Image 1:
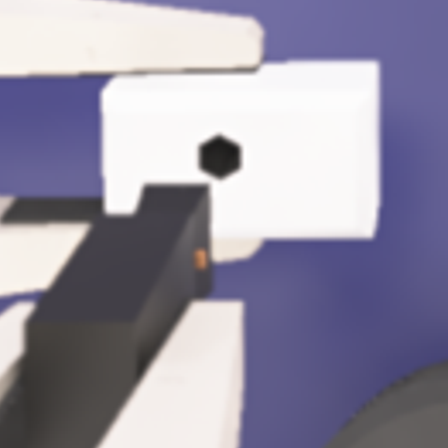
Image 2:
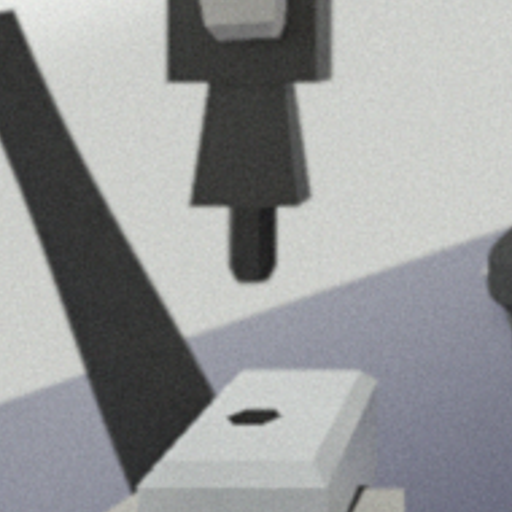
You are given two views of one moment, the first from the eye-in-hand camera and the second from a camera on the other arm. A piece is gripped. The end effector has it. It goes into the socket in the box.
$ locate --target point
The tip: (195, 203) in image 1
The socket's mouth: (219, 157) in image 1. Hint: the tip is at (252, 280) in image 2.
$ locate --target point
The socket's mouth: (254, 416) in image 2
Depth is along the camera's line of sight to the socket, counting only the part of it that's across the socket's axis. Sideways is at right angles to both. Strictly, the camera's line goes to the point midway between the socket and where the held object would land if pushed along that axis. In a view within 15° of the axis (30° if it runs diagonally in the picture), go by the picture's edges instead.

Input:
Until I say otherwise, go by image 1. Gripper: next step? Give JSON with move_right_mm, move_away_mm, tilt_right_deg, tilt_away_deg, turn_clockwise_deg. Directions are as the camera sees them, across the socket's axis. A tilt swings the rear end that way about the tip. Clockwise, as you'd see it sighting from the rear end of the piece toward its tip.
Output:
{"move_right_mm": 0.1, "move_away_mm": 0.2, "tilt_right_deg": 0, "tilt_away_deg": 0, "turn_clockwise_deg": 0}
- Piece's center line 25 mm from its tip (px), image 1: (148, 293)
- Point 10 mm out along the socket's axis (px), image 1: (206, 184)
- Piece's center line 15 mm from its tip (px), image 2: (252, 162)
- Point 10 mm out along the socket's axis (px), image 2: (254, 337)
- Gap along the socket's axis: 17.2 mm
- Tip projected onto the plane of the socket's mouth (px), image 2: (252, 416)
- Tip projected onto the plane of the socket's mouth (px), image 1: (219, 155)
